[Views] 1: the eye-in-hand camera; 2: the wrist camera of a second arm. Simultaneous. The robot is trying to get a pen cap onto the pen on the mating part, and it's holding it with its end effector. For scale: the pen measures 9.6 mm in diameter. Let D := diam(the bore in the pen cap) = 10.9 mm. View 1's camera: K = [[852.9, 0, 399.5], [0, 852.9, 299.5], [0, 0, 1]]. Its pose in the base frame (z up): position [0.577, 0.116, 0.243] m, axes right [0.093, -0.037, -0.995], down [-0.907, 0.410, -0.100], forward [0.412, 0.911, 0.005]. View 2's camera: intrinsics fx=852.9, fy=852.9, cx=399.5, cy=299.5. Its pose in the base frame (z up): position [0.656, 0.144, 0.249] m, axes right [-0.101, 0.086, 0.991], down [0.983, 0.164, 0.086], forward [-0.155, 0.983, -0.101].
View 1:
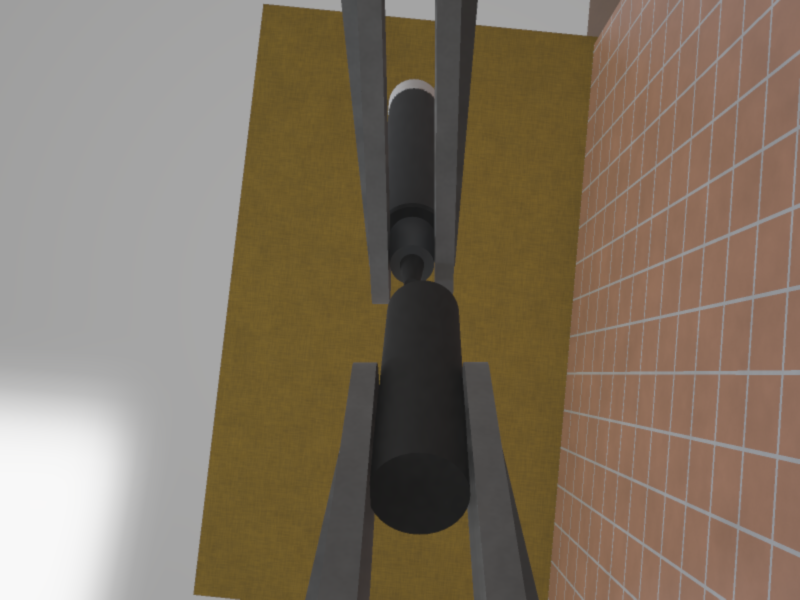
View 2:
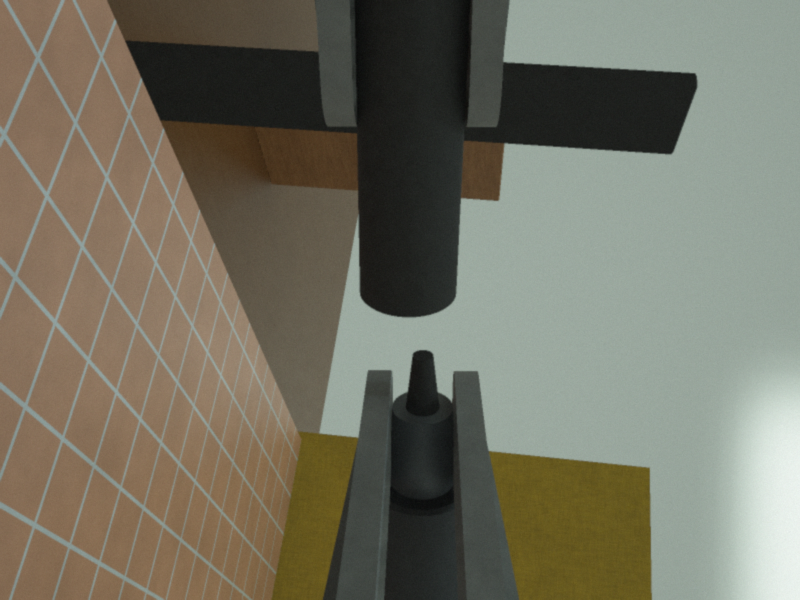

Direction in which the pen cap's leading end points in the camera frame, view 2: [-0.01, 0.86, 0.51]

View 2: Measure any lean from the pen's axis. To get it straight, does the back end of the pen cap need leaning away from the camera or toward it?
Away from the camera

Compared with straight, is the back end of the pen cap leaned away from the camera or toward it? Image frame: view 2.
Toward the camera
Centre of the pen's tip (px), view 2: (423, 355)
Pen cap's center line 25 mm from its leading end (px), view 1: (421, 386)
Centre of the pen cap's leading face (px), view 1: (423, 312)

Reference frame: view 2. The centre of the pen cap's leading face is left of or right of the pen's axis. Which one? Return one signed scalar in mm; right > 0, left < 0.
-2.1
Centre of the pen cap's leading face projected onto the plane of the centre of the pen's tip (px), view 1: (422, 288)
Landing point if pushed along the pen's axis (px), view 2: (408, 352)
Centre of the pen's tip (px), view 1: (411, 285)
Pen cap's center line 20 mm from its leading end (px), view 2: (410, 150)
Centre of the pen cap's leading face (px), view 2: (407, 293)
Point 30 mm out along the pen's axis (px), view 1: (410, 374)
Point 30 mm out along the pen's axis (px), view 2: (424, 143)

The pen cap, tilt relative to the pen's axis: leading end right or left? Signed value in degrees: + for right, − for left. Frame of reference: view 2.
-1

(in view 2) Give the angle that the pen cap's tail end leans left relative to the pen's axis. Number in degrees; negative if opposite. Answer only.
-1

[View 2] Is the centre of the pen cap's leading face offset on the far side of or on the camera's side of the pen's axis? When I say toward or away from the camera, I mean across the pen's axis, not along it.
Far side

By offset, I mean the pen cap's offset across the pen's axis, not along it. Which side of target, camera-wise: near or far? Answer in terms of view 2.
Far.

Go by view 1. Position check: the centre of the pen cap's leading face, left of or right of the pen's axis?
Right

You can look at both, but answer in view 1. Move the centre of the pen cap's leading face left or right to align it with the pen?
Left

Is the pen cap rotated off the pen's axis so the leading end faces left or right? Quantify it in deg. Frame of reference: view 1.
1° right

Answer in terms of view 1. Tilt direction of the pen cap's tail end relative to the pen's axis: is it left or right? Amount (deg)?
1° left
